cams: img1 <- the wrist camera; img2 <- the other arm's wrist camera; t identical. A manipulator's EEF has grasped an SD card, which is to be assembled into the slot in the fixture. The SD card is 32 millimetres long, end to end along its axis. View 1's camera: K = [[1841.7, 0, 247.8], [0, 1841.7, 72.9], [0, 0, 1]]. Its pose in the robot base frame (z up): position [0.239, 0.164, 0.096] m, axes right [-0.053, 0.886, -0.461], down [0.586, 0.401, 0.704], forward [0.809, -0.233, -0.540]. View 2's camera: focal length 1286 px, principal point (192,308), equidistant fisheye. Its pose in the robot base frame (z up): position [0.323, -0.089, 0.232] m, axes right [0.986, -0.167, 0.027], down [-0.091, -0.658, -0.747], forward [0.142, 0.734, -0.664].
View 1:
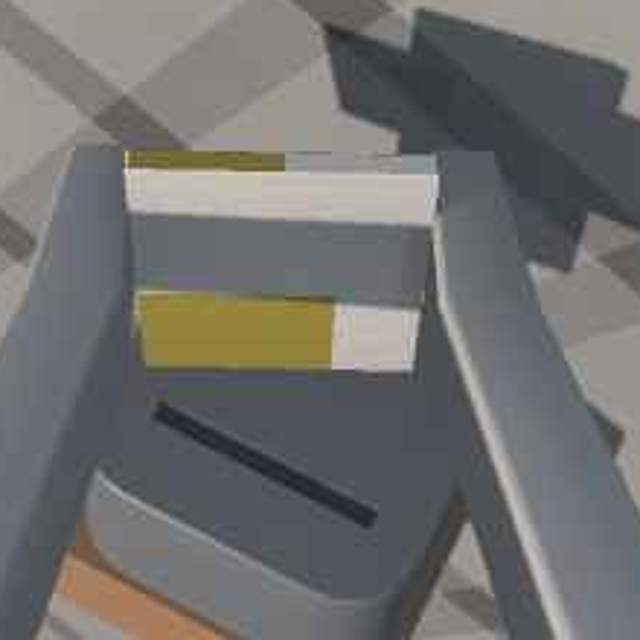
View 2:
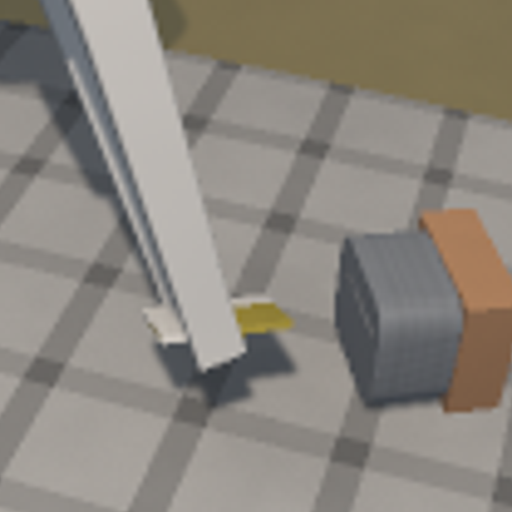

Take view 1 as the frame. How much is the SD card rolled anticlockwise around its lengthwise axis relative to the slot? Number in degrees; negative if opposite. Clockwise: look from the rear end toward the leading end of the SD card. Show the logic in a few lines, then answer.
Across its leading end, its midline runs from (145,356) to (411,361)
Matched to the slot, that would run from (162,305) to (399,414)
So it's rolled about 26° anticlockwise
Final answer: +26
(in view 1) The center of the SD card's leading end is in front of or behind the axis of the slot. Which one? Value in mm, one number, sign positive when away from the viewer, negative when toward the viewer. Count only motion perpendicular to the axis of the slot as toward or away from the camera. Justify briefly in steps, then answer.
View 1: leading end at (278,358), slot at (264,462)
View 2: leading end at (279,310), slot at (358,299)
Let g be the gap along the axis, d the offset away from view 1's camera, and s the offset to the right in view 1
s ≈ 0.0 mm
In view 1 it looks 9.3 mm out along the axis: 0.41 g + 0.91 d = 9.3
In view 2 it looks 19.6 mm out along the axis: 0.96 g + 0.1 d + 0.25 s = 19.6
Solving: g = 20.3 mm, d = 1.1 mm
Final answer: +1.1
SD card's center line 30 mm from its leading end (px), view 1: (281,176)
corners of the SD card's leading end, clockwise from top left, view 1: (146,345), (411,351), (412,372), (144,366)
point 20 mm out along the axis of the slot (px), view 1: (277,370)
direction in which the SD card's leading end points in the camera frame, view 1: [0.00, 0.59, 0.81]
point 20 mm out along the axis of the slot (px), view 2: (280,306)
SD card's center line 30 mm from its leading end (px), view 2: (159,325)
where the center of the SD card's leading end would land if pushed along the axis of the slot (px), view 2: (358,303)
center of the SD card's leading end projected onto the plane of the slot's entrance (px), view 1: (265,452)
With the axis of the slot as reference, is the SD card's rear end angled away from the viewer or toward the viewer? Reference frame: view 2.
toward
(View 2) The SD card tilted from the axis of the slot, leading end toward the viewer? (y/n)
no
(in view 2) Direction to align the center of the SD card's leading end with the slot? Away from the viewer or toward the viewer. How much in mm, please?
toward, 0.4 mm
